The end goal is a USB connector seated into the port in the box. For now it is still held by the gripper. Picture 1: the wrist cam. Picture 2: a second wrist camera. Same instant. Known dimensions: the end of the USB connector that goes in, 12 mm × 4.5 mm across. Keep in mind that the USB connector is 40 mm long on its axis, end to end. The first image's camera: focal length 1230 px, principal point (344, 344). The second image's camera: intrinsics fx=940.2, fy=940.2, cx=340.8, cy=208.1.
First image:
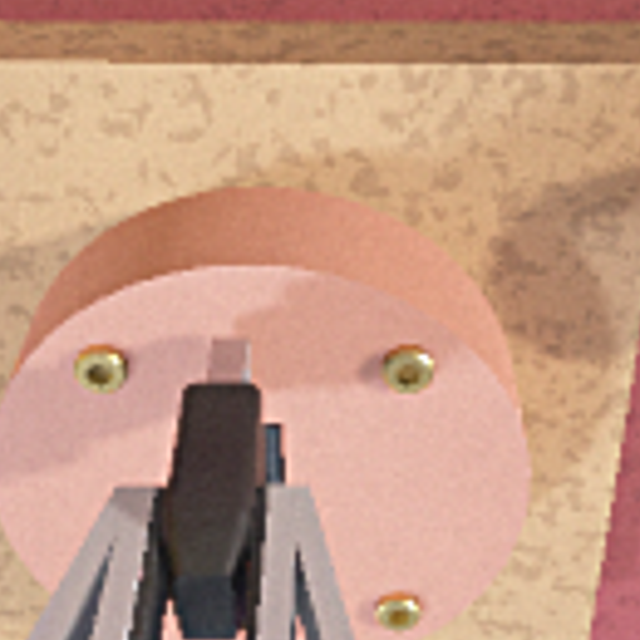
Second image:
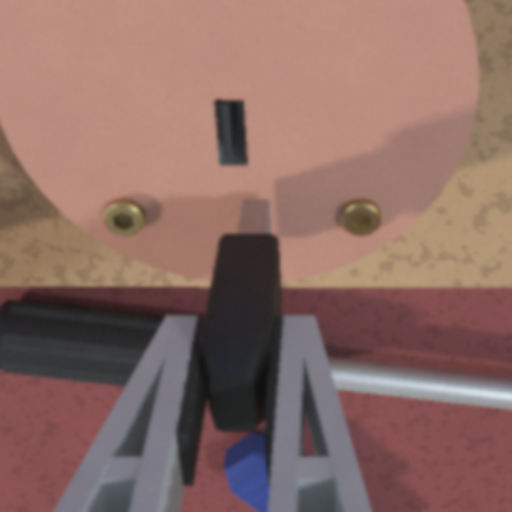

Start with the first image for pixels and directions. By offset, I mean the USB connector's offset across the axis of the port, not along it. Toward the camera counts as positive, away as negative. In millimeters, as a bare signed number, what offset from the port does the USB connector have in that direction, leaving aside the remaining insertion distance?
16.0
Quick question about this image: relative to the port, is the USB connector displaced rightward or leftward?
It's displaced leftward.
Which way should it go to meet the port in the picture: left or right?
Right
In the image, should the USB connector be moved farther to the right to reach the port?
Yes
